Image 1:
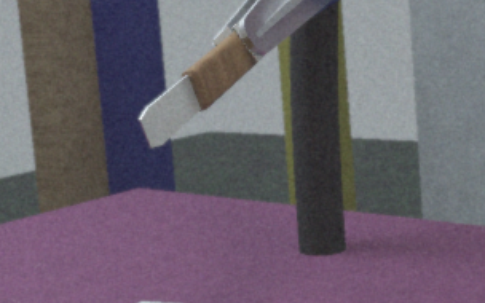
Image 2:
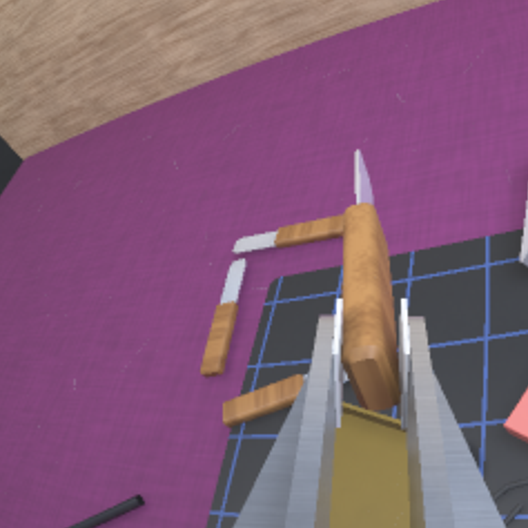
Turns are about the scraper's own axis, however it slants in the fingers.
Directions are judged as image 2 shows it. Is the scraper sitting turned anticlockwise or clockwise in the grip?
anticlockwise
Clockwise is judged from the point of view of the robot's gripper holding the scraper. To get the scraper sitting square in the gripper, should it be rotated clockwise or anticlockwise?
clockwise
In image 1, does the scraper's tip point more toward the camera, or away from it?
toward
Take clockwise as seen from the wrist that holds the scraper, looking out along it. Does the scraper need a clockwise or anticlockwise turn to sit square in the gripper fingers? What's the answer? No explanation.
clockwise
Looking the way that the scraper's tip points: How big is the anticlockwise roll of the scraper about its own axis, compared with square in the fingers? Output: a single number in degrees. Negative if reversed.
16
